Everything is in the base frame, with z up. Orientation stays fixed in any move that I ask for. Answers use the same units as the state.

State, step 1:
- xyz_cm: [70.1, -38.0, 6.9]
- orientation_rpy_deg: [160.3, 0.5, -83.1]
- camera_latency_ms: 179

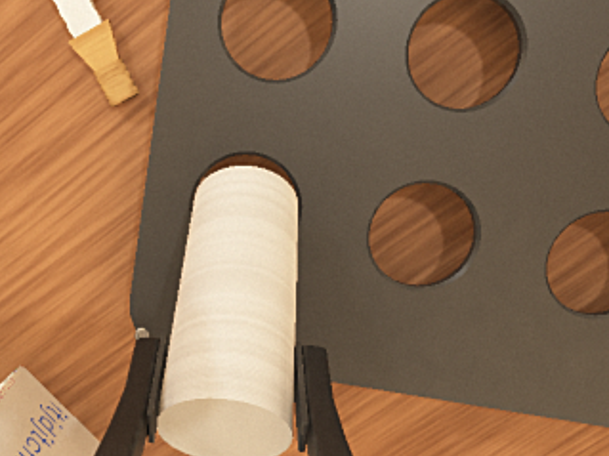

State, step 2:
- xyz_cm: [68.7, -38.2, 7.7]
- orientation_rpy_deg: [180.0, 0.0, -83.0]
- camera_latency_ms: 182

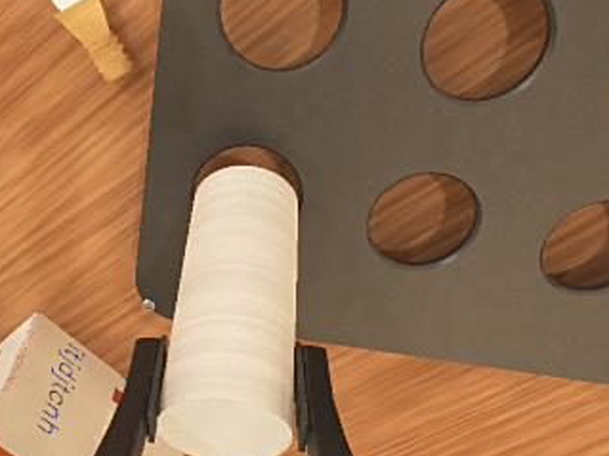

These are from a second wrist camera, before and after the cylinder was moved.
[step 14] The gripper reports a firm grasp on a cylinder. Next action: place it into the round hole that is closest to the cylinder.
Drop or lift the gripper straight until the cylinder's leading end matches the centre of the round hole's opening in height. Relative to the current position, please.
[0.0, 0.0, -1.0]
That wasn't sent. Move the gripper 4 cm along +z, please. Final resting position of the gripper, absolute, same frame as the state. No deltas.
[68.7, -38.2, 11.7]
